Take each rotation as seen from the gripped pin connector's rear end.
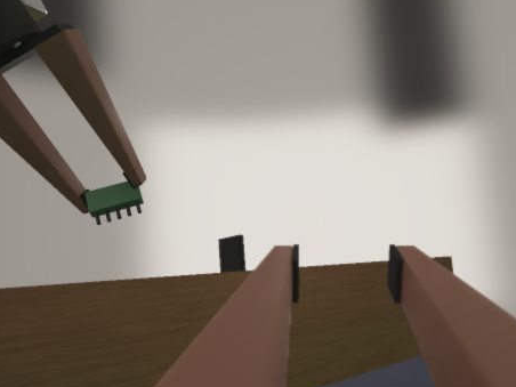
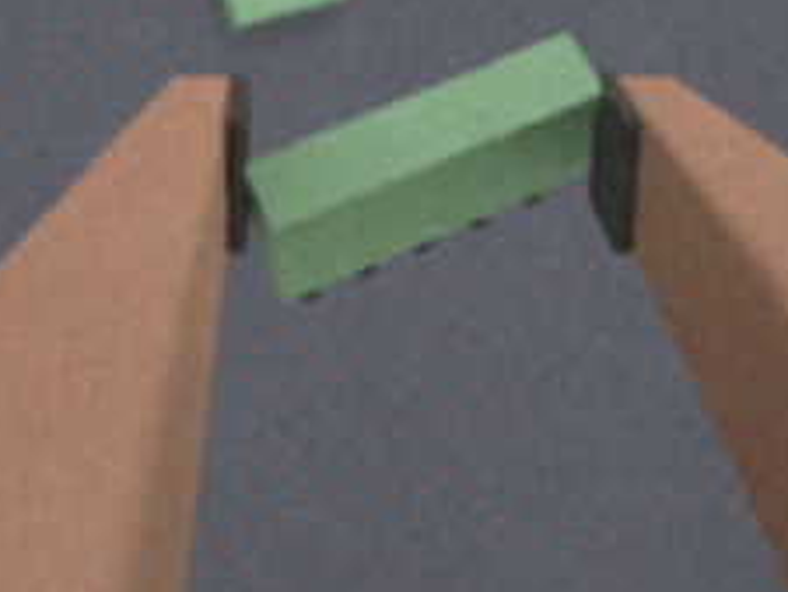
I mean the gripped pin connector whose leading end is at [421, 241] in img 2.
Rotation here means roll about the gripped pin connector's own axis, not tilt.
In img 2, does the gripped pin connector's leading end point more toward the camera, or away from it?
Away
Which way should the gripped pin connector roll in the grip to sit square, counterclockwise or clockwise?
Clockwise
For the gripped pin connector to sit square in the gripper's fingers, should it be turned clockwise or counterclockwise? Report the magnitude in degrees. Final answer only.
Clockwise, 23°
